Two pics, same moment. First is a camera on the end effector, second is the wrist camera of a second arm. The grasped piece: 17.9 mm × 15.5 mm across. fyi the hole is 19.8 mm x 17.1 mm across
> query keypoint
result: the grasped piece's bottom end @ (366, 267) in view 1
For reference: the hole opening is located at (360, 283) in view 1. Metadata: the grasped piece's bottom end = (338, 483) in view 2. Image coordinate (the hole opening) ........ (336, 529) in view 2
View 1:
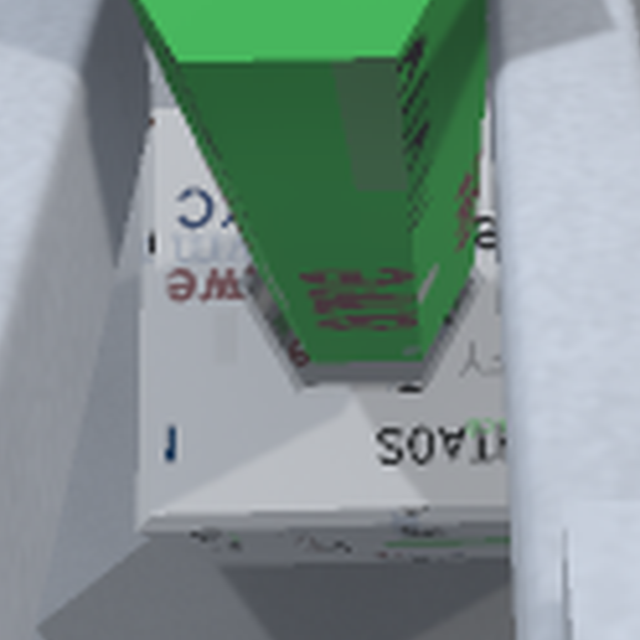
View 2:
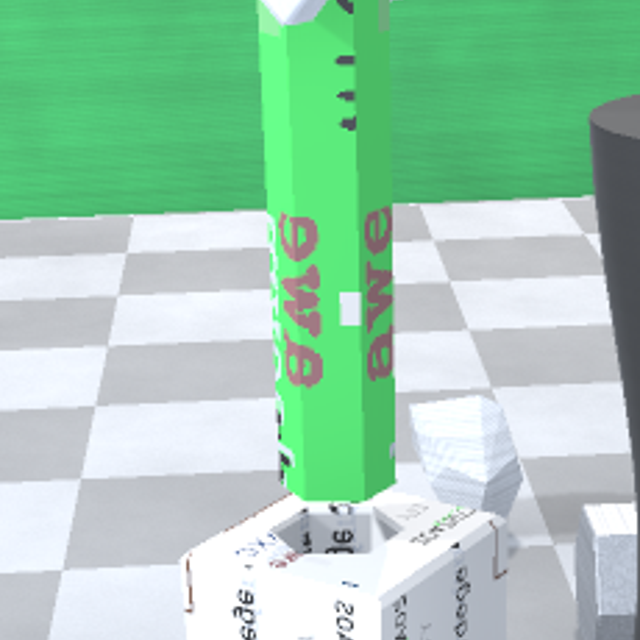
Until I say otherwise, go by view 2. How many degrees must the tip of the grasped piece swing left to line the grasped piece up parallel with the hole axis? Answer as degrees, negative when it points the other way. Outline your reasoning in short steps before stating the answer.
Tip at (338, 483)
50 mm back along its center line: (327, 150)
If it were straight, that would be at (325, 151)
The difference has a component of 2.8 px right
At about 7.08 px/mm, that's 2.8 / 7.08 = 0.4 mm
Its back end leans asin(0.4 / 50) = 0° that way
=> 0
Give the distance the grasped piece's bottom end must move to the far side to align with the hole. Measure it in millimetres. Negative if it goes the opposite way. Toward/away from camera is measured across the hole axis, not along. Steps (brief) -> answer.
Tip at (338, 483), hole at (336, 529)
Gap along the axis ≈ 7.3 mm
Pushed straight in, it lands at (339, 527)
Its miss has a component of 1.7 px to the far side
Scale that way ≈ 2.5 px/mm
Offset = 1.7 / 2.5 = 0.7 mm
=> -0.7
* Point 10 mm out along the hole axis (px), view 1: (354, 262)
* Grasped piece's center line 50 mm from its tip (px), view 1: (336, 121)
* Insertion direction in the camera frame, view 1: [0.00, 0.29, 0.96]
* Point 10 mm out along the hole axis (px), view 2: (334, 469)
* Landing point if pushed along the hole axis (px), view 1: (369, 283)
